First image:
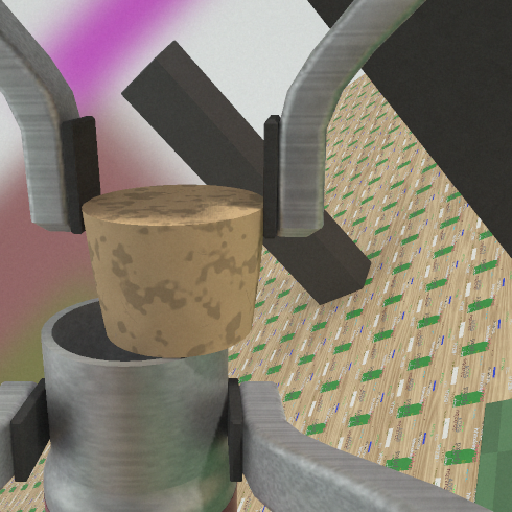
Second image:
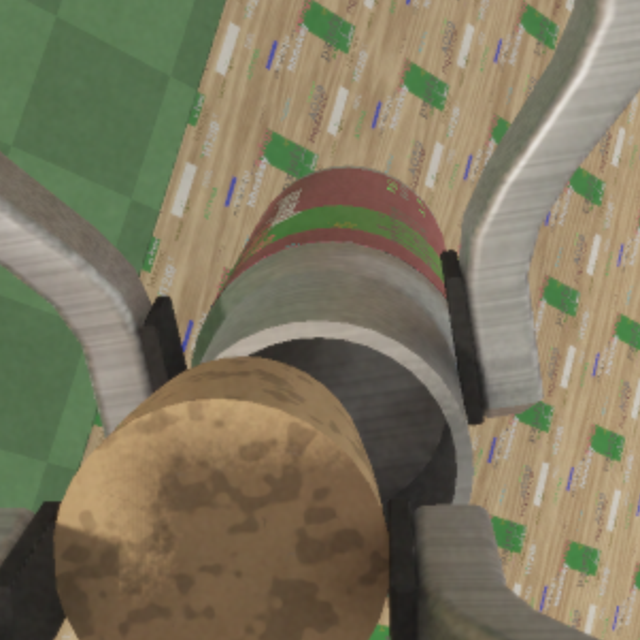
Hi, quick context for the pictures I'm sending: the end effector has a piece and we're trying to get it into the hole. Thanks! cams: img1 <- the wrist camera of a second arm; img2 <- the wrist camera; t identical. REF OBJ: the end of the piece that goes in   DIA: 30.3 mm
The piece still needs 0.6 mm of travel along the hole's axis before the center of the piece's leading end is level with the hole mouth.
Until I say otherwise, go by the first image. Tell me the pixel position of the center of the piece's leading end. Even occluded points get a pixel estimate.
(179, 324)
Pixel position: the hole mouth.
(136, 324)
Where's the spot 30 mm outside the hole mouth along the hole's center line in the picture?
(130, 166)
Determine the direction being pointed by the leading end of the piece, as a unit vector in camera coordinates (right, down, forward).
[0.02, 0.95, 0.31]
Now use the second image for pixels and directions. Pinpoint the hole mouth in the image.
(319, 470)
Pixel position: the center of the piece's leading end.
(245, 473)
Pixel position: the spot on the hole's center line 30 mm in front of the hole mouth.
(301, 598)
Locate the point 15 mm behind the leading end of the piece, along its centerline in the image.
(231, 526)
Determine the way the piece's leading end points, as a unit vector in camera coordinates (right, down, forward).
[0.01, -0.19, 0.98]
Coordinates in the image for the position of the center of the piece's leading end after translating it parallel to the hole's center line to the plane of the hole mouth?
(246, 471)
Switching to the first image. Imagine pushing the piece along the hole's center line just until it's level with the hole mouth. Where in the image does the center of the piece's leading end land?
(179, 326)
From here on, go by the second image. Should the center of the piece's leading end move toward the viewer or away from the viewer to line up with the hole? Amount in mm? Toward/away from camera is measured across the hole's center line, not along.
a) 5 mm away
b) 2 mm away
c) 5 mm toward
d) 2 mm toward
d
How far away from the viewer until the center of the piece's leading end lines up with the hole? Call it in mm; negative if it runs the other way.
-2
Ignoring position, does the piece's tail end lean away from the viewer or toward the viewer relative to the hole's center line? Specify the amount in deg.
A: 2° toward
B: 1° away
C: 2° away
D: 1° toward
A
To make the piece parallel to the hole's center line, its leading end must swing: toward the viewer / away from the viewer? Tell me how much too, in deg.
2° toward
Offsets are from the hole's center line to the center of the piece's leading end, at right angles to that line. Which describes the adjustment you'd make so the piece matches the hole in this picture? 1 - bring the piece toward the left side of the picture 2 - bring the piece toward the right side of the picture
2
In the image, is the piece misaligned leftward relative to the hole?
Yes
